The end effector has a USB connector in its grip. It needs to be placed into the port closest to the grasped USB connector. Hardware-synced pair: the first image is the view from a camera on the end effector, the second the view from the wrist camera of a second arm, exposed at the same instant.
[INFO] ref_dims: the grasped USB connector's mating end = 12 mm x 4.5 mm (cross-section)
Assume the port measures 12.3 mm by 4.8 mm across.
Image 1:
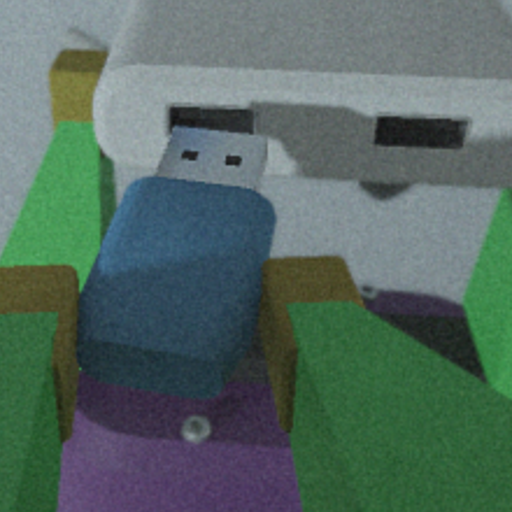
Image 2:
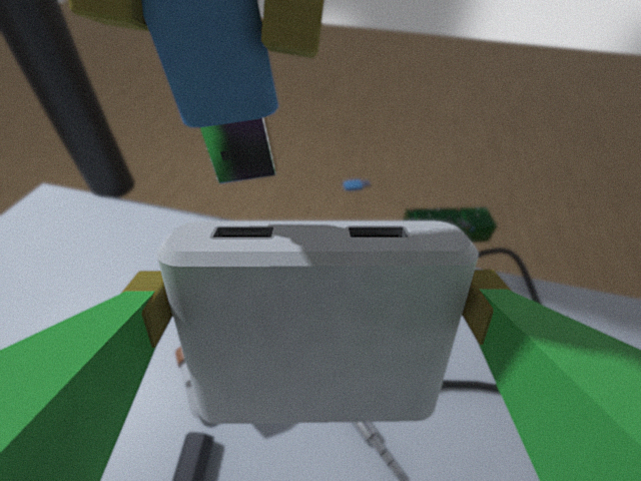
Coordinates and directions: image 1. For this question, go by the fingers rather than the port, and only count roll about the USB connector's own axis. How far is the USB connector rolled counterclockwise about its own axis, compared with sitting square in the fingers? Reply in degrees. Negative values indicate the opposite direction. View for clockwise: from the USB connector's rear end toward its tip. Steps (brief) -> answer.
Across its tip, its midline runs from (174, 138) to (267, 149)
Square in the fingers, that would run from (174, 137) to (267, 151)
So it's rolled about 2° counterclockwise
So: 2
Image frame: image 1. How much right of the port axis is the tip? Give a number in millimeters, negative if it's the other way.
1.4
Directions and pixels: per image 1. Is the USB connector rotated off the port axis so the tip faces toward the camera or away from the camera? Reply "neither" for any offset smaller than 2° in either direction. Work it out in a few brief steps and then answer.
Tip at (220, 144)
30 mm back along its center line: (161, 327)
If it were straight, that would be at (206, 306)
The difference has a component of 29.0 px away from the camera
At about 7.61 px/mm, that's 29.0 / 7.61 = 3.8 mm
Its rear end leans asin(3.8 / 30) = 7° that way, so its tip points toward the camera
So: Toward
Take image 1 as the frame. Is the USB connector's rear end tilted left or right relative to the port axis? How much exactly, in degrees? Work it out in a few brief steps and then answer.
Tip at (220, 144)
30 mm back along its center line: (161, 327)
If it were straight, that would be at (206, 306)
The difference has a component of 42.4 px left
At about 10.37 px/mm, that's 42.4 / 10.37 = 4.1 mm
Its rear end leans asin(4.1 / 30) = 8° that way, so its tip points right
So: 8° left
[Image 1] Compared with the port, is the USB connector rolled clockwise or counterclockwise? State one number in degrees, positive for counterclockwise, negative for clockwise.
1
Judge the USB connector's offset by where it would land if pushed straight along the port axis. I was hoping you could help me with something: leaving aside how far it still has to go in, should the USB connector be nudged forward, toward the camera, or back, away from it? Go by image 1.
back
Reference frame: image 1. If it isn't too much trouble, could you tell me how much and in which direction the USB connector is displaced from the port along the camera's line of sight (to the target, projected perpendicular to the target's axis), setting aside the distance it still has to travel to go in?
3.5 mm toward the camera
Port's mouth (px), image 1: (212, 123)
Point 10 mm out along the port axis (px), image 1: (208, 160)
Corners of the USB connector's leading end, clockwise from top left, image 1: (173, 124), (268, 135), (267, 163), (175, 152)
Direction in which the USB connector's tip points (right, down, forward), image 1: [0.22, -0.64, 0.74]
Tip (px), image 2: (248, 175)
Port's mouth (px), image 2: (243, 232)
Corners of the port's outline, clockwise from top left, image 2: (217, 227), (273, 227), (271, 237), (212, 237)
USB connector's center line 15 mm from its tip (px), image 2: (227, 100)
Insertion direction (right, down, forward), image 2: [-0.01, 0.87, 0.49]
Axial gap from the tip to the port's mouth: 11.5 mm
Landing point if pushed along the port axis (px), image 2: (253, 225)
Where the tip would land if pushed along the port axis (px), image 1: (224, 101)
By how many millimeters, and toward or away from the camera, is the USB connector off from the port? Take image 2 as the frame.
3.1 mm away from the camera.
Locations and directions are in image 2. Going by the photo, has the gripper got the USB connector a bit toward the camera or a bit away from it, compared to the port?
A bit away from the camera, 3.1 mm.
